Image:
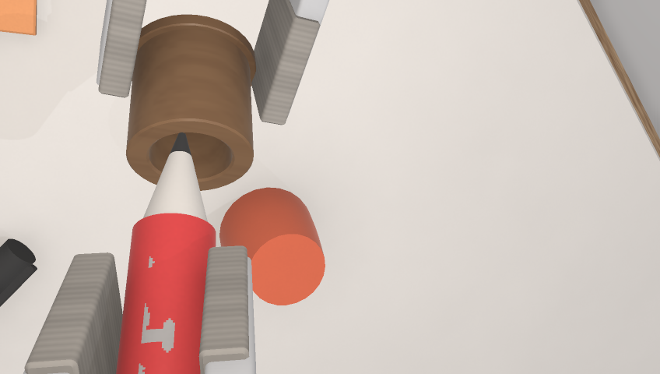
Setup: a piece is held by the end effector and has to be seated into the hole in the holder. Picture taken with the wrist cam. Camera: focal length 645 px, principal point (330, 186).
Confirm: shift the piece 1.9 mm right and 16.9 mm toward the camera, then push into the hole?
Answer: Not yet. That move goes the wrong way. Swing the piece's tail end 2° right, pivoting on its leading end. Move the piece 1.9 mm right and 16.9 mm away from the camera. Then push it straight in.
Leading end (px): (182, 134)
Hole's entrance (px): (191, 158)
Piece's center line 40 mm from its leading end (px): (167, 336)
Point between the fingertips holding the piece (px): (168, 311)
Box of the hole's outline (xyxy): [148, 134, 231, 181]
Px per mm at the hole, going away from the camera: 2.6
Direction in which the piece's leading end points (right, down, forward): [-0.06, -0.84, 0.53]
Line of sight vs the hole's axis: 55°
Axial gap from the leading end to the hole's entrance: 6.2 mm
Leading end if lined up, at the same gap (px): (190, 182)
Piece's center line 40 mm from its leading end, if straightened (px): (176, 335)
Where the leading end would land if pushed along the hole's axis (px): (182, 109)
